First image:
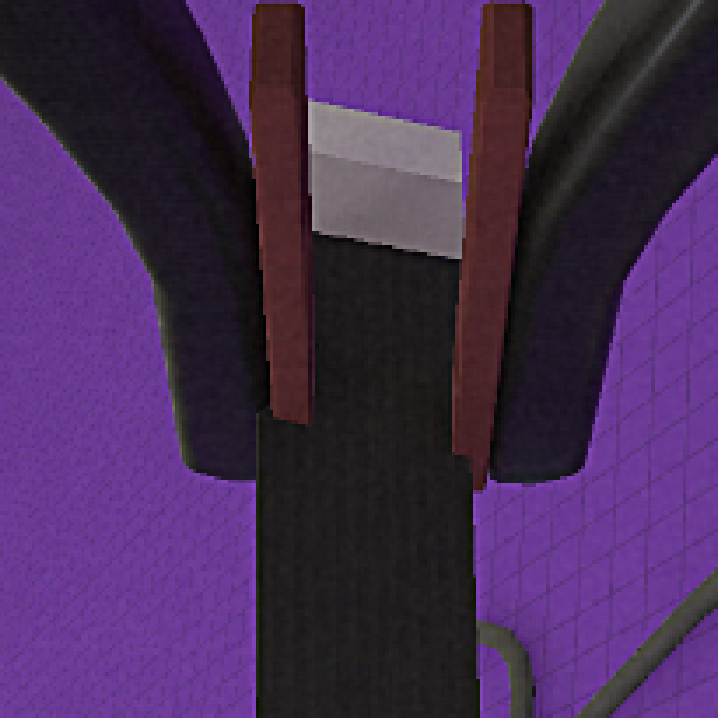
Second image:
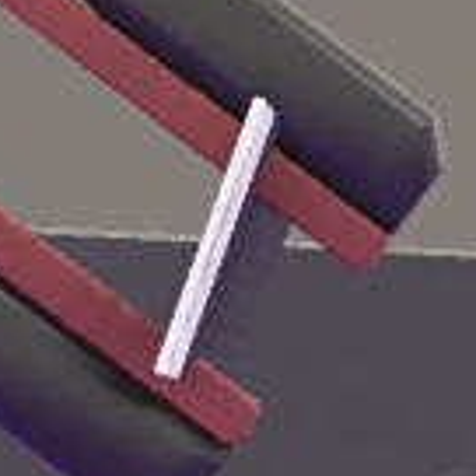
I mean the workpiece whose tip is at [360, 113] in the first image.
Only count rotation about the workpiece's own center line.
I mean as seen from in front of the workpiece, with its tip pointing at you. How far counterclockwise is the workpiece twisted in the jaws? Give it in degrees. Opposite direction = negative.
+16.8
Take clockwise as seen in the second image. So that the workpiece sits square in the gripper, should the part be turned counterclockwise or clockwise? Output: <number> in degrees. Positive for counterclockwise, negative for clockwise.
-16.8
